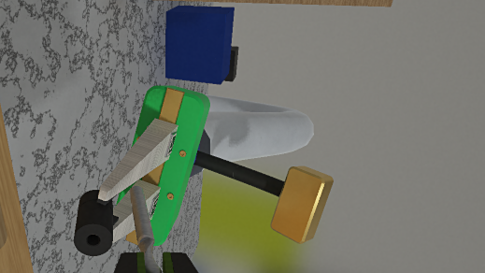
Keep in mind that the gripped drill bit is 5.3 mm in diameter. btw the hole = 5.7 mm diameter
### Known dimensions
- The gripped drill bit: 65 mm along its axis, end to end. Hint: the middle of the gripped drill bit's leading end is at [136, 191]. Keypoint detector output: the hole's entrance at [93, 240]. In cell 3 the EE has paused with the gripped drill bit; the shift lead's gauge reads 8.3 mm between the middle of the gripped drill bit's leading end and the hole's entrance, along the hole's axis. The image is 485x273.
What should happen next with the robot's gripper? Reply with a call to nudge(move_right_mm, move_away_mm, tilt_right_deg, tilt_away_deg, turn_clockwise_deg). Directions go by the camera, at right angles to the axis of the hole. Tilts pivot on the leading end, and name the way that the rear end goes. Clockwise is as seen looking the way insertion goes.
nudge(-17.3, 29.3, -3, 1, 0)
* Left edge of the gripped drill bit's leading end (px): [130, 191]
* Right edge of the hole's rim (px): [99, 240]
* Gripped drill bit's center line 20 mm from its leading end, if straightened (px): [140, 225]
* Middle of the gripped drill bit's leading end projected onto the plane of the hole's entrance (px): [134, 179]
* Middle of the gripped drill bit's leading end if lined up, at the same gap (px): [92, 254]
